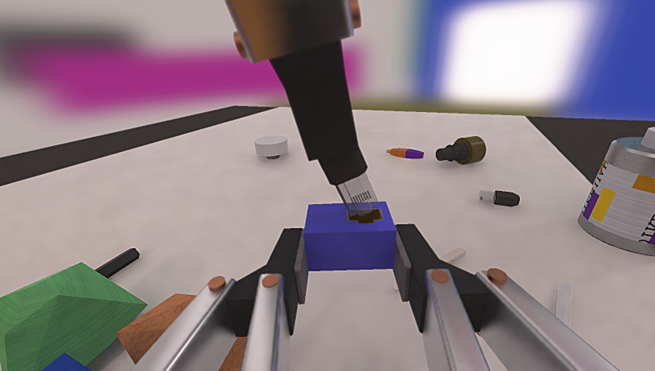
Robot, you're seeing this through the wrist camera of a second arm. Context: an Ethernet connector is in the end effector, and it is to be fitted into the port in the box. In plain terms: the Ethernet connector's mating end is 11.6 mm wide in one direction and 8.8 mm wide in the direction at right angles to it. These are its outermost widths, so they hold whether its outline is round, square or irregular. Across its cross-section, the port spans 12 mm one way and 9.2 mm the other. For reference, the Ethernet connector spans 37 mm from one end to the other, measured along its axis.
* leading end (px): [364, 206]
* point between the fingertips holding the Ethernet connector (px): [331, 134]
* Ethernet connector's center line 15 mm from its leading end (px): [348, 173]
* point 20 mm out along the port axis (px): [365, 165]
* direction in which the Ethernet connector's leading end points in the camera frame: [0.43, 0.82, 0.37]
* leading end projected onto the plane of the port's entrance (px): [364, 212]
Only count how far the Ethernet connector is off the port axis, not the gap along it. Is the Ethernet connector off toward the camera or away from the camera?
away from the camera
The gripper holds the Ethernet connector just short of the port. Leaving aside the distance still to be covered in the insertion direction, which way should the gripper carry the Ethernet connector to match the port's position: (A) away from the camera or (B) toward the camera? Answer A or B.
B
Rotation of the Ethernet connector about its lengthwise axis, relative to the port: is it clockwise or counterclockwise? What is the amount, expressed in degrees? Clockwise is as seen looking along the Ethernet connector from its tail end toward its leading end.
2 deg counterclockwise
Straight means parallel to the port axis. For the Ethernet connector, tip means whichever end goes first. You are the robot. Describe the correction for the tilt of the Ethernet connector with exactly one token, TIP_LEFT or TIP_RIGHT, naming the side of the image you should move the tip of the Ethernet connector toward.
TIP_LEFT
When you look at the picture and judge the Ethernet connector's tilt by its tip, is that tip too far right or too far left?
The tip is too far right.
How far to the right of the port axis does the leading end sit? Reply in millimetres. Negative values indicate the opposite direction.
-0.2
